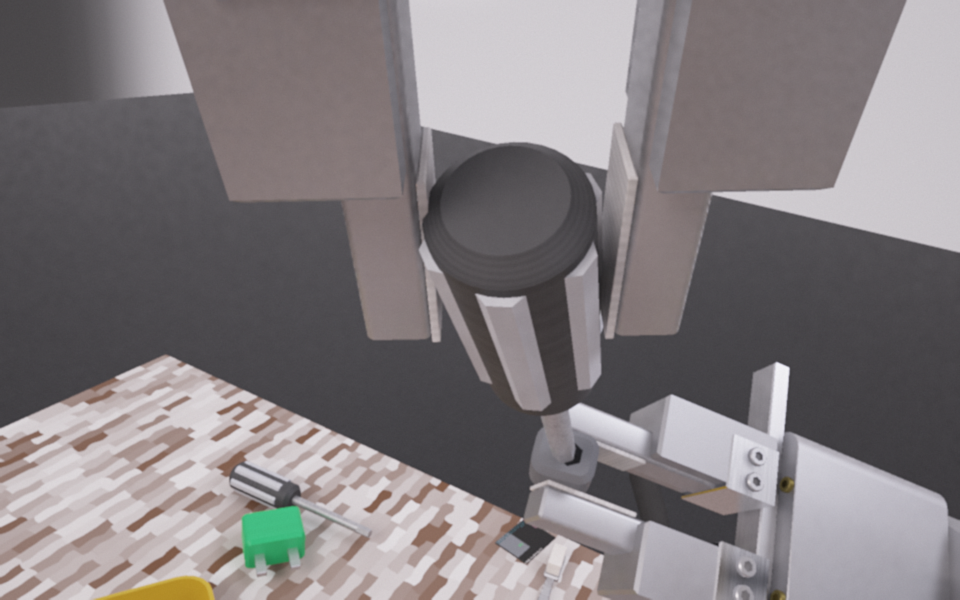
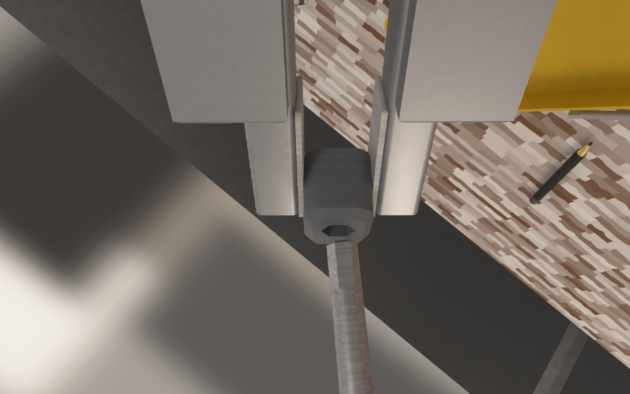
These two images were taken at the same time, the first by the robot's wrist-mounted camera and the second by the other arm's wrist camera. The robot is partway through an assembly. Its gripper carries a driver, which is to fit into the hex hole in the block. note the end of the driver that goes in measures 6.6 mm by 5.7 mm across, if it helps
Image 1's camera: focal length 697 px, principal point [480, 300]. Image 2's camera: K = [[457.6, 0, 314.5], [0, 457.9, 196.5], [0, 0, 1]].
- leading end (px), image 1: [564, 452]
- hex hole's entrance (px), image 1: [570, 453]
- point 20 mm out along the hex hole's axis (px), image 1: [577, 430]
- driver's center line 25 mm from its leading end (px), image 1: [558, 427]
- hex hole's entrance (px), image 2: [338, 230]
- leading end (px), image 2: [341, 242]
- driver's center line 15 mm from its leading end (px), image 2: [348, 314]
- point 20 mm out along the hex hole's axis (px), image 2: [340, 326]
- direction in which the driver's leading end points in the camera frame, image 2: [-0.08, -0.94, 0.32]
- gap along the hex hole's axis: 2.1 mm
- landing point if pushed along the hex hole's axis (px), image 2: [341, 233]
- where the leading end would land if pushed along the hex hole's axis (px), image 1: [563, 454]

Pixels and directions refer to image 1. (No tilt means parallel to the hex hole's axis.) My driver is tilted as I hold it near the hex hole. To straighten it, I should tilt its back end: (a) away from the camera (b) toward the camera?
a

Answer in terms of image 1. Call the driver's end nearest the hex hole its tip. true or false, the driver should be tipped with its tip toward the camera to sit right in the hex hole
true

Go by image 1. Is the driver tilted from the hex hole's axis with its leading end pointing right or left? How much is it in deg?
right, 7°

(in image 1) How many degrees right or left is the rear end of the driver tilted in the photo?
7° left.

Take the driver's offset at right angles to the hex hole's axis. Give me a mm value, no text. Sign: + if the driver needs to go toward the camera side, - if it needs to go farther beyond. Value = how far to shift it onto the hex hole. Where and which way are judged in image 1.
-0.9

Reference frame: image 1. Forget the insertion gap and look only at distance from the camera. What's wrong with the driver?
Too close to the camera.

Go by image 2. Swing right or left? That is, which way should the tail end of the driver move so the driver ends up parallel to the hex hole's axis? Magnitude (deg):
left, 4°

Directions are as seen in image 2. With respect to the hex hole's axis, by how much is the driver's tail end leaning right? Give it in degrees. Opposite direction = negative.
+4

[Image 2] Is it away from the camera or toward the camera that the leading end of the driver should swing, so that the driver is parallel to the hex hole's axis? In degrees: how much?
away, 7°

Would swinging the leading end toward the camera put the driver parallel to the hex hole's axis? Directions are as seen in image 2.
no

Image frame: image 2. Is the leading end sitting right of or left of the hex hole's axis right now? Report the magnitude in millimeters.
right, 0.7 mm
